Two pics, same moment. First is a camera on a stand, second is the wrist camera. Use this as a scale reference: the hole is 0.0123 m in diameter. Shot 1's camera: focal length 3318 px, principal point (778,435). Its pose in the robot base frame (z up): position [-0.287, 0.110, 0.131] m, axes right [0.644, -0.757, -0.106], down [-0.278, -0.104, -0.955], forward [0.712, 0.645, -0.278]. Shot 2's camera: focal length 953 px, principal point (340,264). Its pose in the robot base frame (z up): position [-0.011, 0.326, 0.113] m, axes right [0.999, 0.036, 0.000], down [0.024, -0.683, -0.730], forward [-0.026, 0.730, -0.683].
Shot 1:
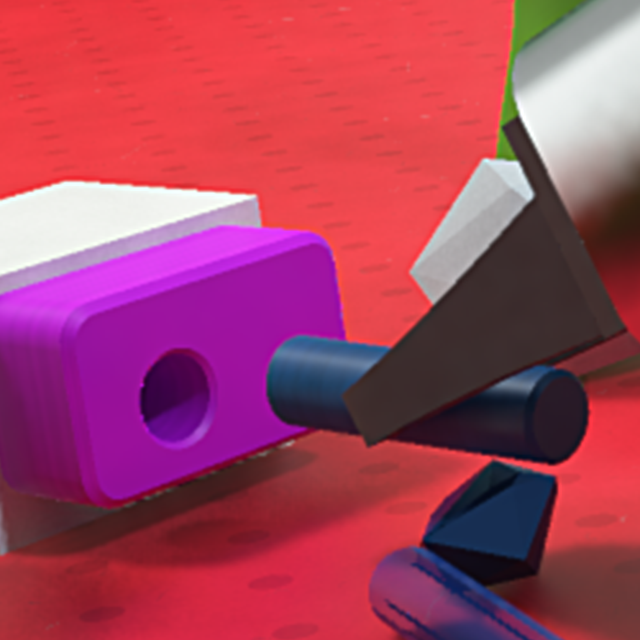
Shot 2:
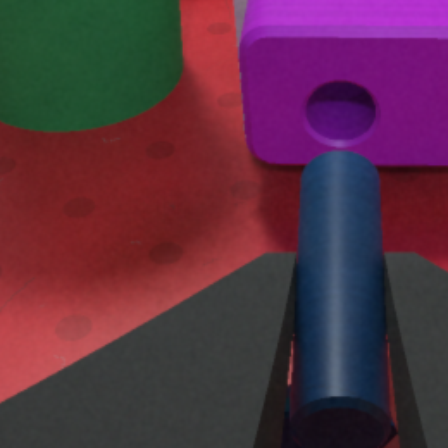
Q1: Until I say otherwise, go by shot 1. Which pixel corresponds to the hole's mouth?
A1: (178,398)
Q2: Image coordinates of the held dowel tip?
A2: (294,380)
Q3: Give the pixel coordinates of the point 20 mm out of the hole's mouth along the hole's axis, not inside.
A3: (277,412)
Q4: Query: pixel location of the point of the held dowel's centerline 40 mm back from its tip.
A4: (518,411)
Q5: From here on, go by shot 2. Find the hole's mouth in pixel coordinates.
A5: (340,114)
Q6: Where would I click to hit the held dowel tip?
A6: (340,178)
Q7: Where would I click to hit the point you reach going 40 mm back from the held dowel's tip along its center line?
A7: (340,385)
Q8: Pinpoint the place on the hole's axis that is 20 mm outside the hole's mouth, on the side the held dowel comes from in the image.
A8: (338,186)
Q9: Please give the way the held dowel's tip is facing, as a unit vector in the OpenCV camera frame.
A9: [0.00, -0.69, 0.72]
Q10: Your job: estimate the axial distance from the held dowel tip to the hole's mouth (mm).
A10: 24.0 mm
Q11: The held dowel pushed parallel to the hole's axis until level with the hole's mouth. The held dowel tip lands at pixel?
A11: (342,91)
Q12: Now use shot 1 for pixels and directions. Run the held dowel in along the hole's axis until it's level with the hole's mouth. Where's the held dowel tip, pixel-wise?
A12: (175,364)
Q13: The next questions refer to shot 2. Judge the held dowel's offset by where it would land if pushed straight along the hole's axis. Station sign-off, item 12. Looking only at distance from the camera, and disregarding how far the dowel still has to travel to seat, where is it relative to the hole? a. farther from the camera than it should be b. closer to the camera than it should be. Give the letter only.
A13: b
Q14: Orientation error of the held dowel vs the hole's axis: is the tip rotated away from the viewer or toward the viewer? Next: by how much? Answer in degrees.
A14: Toward, 0.9 degrees
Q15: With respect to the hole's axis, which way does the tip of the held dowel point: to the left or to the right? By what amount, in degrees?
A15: Left, 1.0 degrees
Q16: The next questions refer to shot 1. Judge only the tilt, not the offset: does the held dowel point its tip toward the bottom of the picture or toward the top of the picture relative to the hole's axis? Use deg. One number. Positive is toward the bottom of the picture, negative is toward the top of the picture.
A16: -0.5
